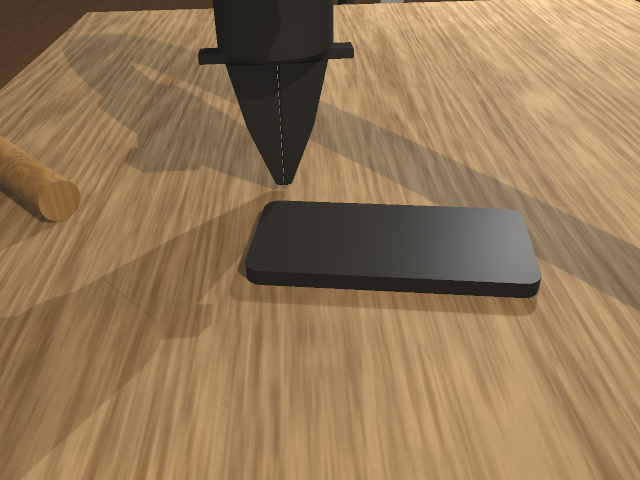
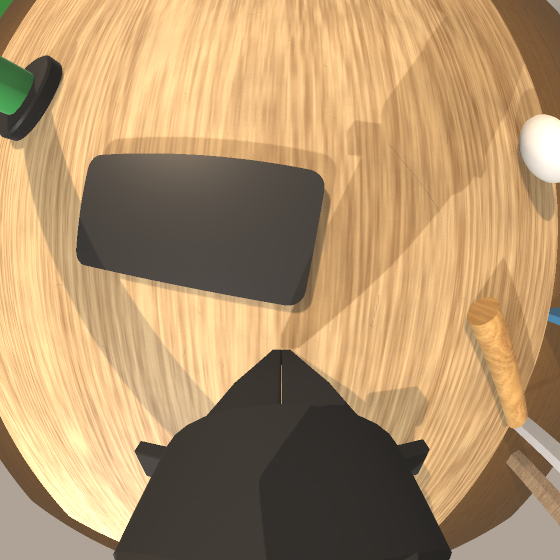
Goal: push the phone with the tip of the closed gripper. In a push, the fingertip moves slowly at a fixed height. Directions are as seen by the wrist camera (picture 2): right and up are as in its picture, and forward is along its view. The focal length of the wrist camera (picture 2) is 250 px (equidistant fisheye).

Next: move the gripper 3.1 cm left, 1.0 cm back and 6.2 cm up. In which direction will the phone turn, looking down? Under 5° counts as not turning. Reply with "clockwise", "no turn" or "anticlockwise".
anticlockwise
